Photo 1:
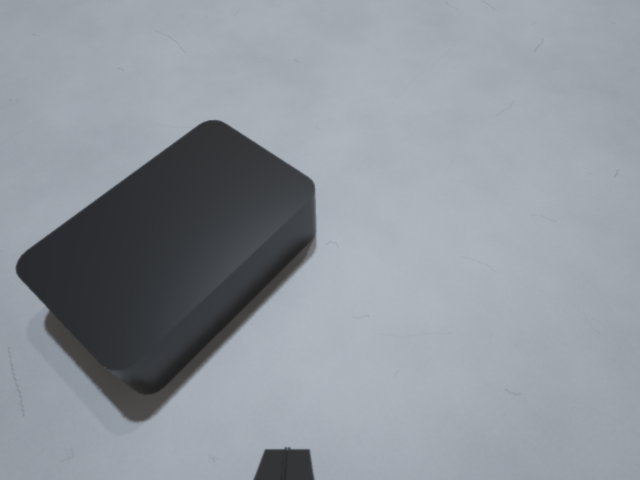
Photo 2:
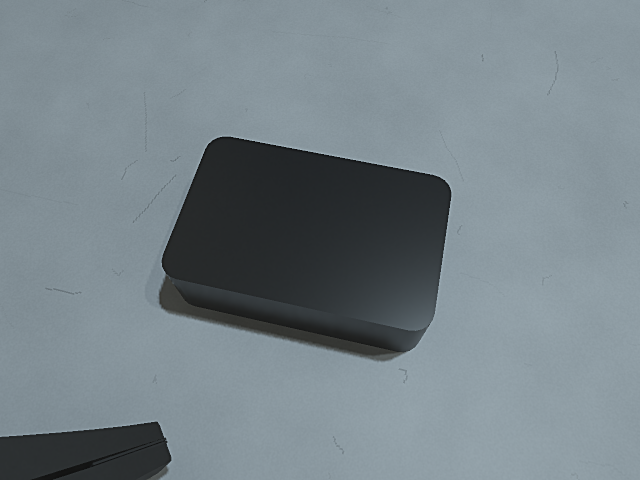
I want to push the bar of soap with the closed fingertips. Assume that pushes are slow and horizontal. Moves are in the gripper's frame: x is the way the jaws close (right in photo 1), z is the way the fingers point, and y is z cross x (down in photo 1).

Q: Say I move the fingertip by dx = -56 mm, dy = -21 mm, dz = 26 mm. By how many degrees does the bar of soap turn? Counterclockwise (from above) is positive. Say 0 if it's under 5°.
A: -20
